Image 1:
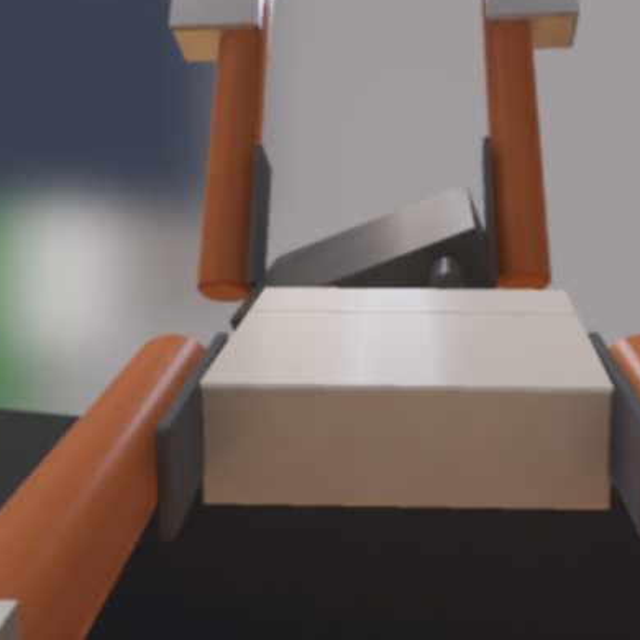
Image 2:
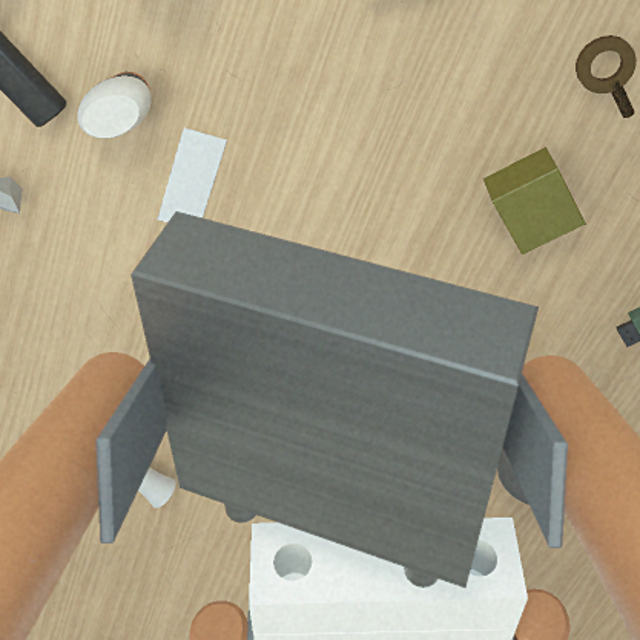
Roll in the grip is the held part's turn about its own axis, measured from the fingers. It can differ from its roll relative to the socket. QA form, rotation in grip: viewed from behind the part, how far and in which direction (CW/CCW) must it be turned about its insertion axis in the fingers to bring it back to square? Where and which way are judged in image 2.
20° CCW
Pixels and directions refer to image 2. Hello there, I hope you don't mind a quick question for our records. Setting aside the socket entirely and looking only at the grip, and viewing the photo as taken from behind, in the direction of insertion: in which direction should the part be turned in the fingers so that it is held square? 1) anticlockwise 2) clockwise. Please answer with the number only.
1
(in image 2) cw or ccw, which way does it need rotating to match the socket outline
ccw
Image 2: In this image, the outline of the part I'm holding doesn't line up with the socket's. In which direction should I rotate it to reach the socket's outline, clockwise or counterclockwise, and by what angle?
Counterclockwise, 22°.
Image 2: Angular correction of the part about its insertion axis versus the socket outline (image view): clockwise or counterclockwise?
counterclockwise
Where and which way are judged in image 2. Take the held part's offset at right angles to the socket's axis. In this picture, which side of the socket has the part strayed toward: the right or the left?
It has strayed toward the left.
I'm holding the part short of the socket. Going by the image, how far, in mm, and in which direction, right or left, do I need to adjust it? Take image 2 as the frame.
10.4 mm, right
